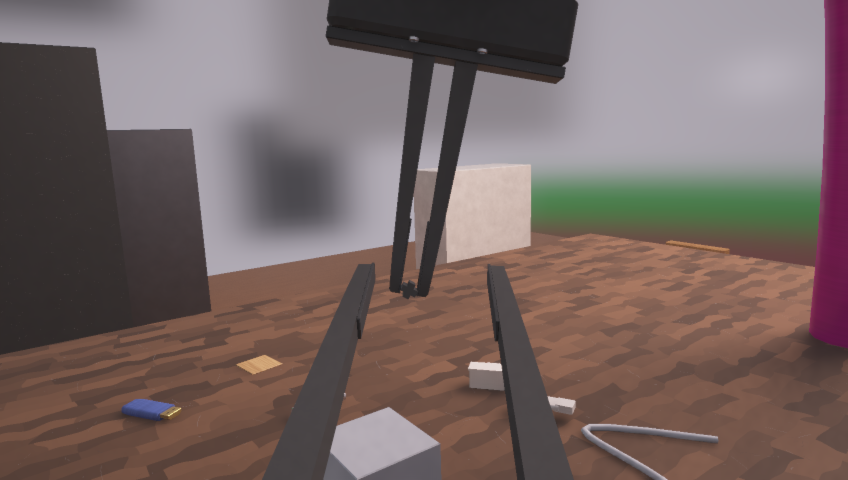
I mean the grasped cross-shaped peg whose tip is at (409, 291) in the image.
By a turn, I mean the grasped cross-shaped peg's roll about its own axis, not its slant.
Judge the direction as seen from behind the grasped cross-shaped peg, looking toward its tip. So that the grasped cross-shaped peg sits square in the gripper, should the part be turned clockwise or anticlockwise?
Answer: Clockwise
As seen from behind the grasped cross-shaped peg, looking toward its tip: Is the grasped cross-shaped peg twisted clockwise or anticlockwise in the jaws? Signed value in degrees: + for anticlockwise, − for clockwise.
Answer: +18
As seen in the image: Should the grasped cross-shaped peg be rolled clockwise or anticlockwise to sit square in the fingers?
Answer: Anticlockwise
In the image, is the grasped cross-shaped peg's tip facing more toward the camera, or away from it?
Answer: Toward
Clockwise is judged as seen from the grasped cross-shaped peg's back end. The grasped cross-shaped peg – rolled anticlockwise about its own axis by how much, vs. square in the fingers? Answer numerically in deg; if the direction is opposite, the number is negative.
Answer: +18
